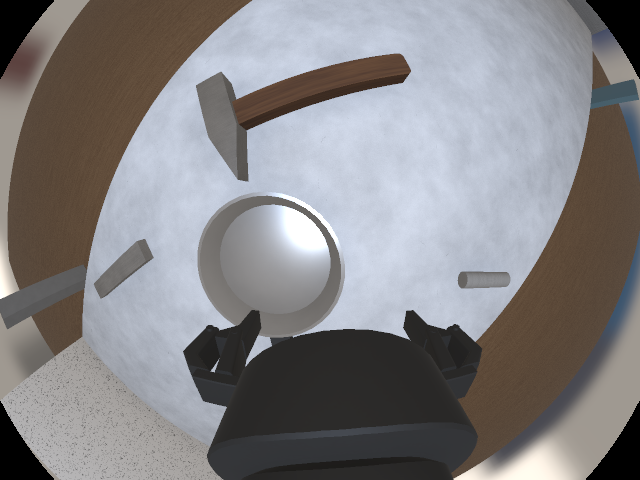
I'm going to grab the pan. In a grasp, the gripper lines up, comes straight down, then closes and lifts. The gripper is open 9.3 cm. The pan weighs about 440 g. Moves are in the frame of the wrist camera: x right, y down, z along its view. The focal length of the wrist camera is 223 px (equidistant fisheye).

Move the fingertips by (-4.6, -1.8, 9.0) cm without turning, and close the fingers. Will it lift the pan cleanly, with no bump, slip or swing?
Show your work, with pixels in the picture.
Open fingertips: (239, 270) and (328, 273)
Their height above the table: 1.3 cm
Way in: a finger hits the pan at (334, 282).
Answer: No

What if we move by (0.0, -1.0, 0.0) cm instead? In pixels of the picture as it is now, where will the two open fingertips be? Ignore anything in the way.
(260, 305) and (406, 305)

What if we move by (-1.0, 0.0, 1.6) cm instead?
(253, 311) and (384, 313)

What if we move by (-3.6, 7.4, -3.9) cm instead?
(206, 432) and (351, 448)

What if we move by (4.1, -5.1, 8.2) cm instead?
(323, 239) and (414, 240)
